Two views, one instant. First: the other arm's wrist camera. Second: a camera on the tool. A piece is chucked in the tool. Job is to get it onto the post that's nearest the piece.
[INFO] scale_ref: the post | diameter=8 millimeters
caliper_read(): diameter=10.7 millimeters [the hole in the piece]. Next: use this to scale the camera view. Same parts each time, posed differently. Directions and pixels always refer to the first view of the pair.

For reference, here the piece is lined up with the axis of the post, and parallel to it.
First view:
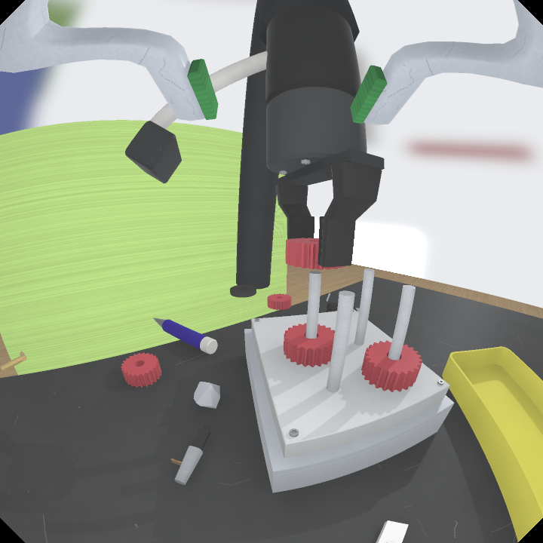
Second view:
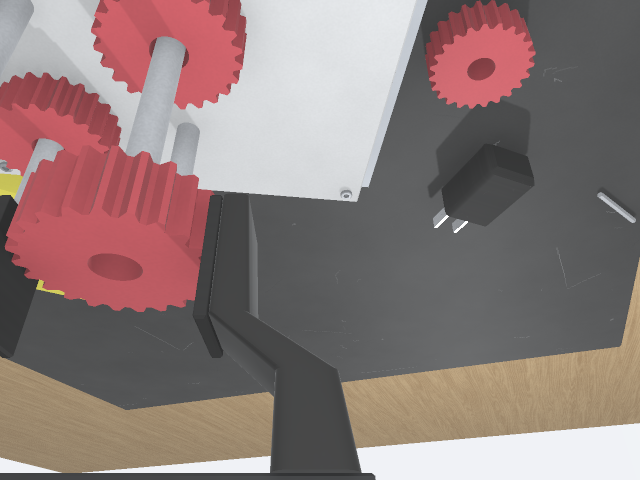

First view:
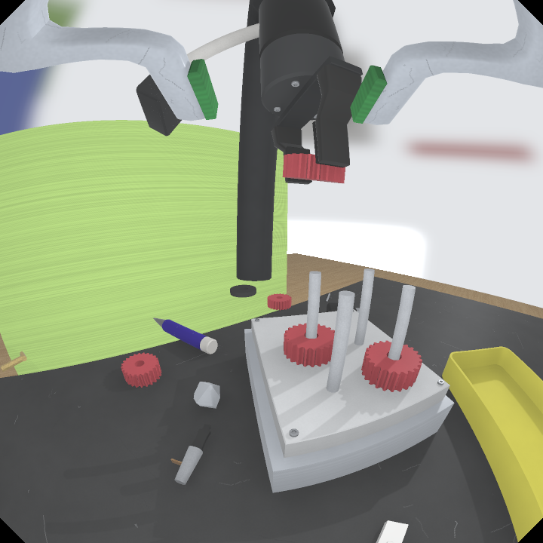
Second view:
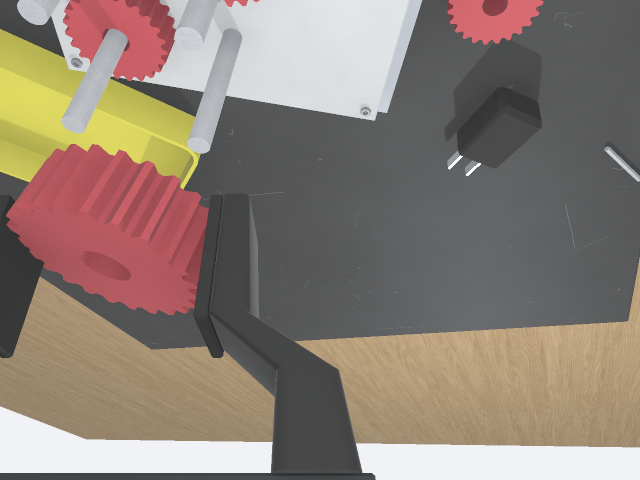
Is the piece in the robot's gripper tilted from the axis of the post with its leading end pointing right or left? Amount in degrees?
5° left

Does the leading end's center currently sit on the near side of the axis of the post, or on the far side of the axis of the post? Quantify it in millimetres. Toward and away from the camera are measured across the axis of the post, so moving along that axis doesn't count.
3 mm to the far side

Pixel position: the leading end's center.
[313, 179]

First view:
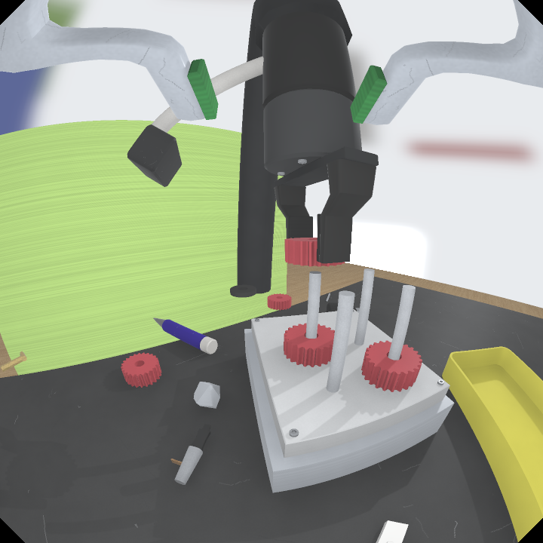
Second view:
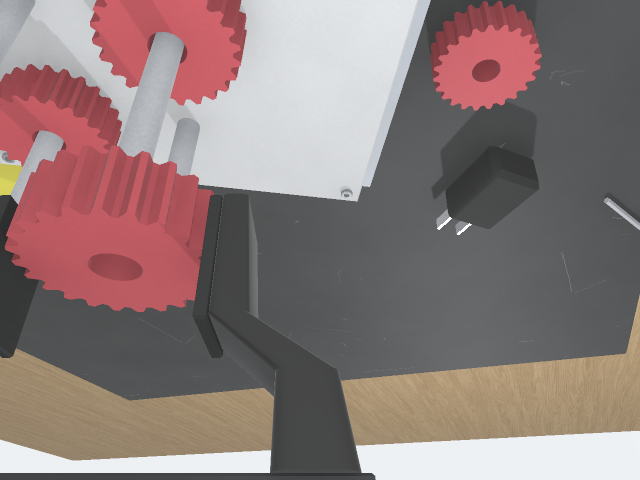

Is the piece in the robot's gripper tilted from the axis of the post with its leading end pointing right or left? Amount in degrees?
1° right

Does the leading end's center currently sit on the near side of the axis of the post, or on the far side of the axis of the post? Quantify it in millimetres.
2 mm to the far side

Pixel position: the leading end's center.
[315, 261]

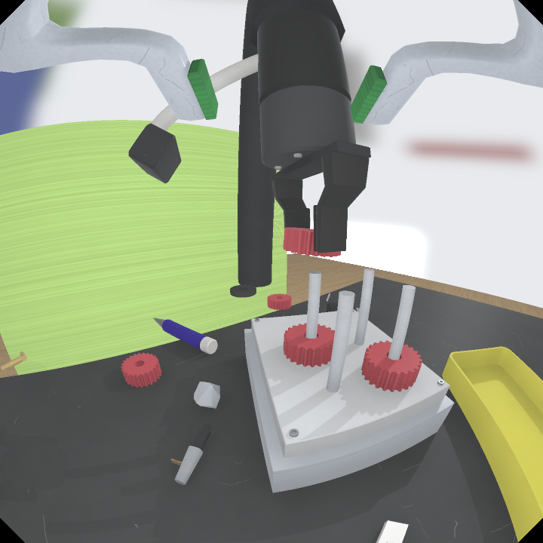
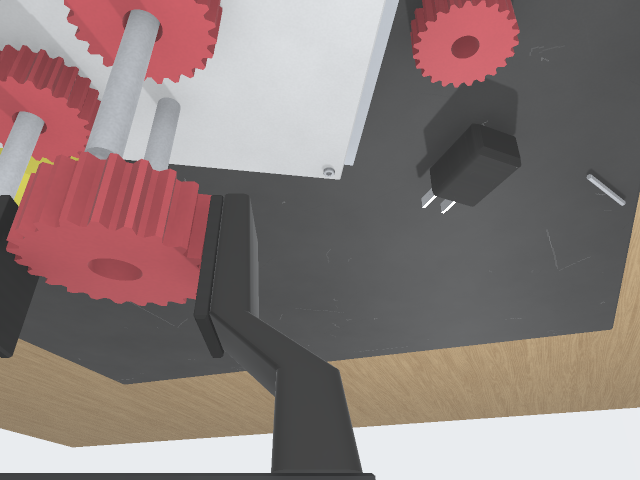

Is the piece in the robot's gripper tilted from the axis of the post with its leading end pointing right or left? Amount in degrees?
4° left

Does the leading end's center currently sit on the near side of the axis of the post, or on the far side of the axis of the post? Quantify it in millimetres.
8 mm to the far side

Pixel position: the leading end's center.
[311, 251]

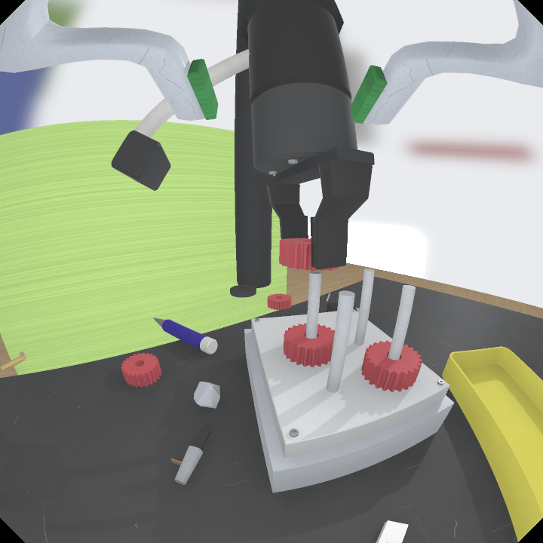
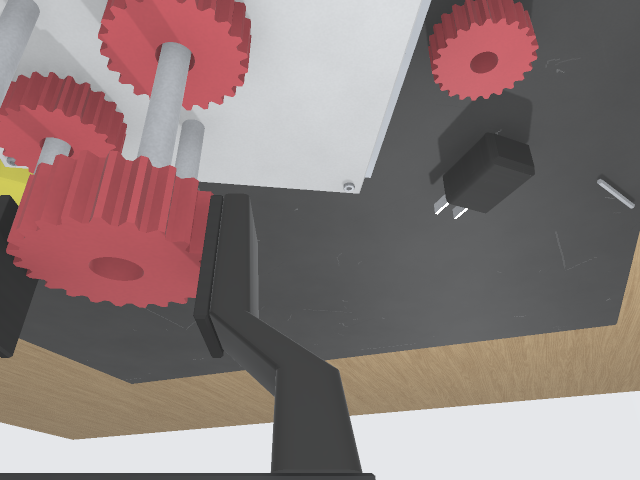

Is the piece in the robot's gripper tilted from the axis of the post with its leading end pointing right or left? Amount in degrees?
1° left

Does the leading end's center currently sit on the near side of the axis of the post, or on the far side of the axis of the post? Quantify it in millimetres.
3 mm to the near side

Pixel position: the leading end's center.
[310, 263]

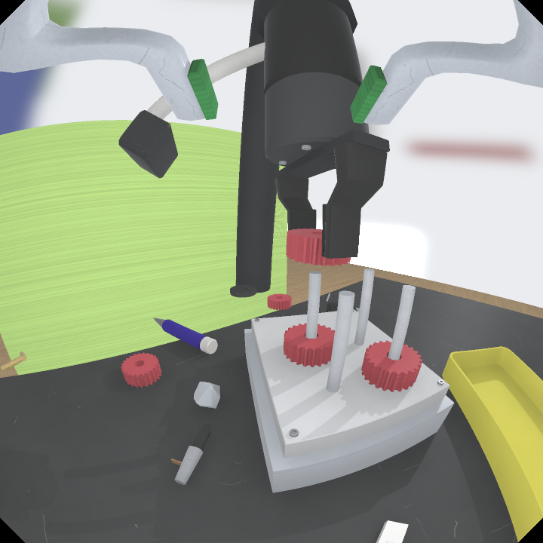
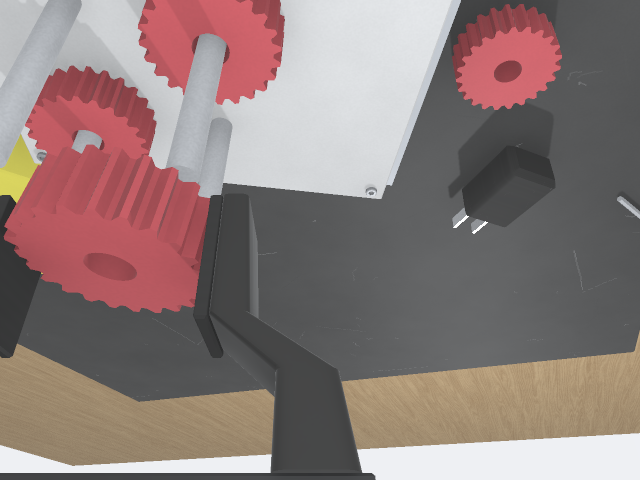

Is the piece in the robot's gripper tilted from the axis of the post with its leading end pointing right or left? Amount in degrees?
2° left

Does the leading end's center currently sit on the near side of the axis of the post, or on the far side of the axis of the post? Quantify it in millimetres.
8 mm to the near side

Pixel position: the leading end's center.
[318, 256]
